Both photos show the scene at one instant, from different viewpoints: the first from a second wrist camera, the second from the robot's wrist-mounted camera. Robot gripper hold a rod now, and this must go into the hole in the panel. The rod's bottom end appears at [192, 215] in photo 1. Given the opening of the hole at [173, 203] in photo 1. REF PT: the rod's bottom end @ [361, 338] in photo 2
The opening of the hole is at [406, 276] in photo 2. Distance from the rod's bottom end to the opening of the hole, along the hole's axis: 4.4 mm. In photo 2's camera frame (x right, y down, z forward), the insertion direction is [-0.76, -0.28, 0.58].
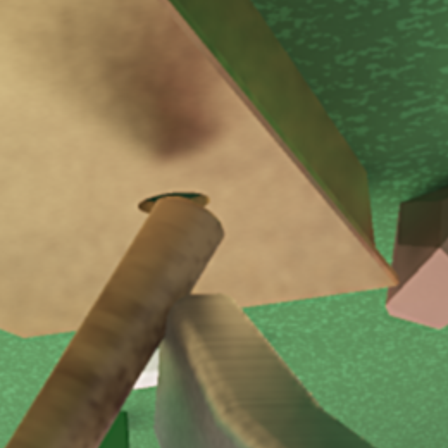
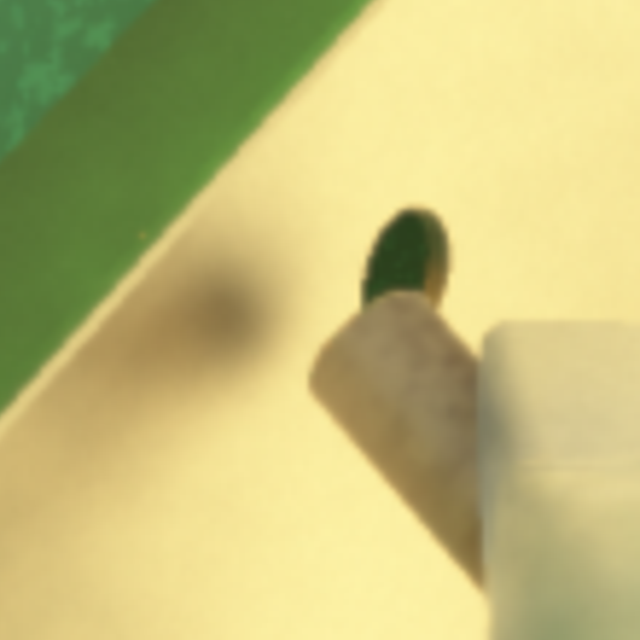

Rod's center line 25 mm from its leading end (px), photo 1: [66, 422]
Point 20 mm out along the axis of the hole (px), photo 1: [187, 383]
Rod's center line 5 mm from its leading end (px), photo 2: [423, 409]
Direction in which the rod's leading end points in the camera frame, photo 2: [-0.61, -0.74, 0.27]
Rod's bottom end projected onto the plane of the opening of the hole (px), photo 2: [295, 320]
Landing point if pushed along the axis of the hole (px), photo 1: [189, 174]
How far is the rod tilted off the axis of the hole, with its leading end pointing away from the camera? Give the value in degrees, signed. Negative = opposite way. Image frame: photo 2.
-12.5
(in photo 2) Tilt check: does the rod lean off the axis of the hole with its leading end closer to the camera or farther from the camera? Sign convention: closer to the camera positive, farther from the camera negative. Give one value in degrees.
12.5
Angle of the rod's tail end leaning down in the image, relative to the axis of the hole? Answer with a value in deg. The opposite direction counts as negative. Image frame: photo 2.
31.4
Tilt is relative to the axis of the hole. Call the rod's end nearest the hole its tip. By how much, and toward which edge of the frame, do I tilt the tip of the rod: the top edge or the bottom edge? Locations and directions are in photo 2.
31.4° toward the bottom edge
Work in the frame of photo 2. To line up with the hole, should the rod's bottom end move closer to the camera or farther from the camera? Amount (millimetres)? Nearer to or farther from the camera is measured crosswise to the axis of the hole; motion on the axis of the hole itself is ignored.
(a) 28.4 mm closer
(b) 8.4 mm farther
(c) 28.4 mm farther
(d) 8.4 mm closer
b
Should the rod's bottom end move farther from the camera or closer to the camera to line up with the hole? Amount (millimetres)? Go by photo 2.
Farther, 8.4 mm
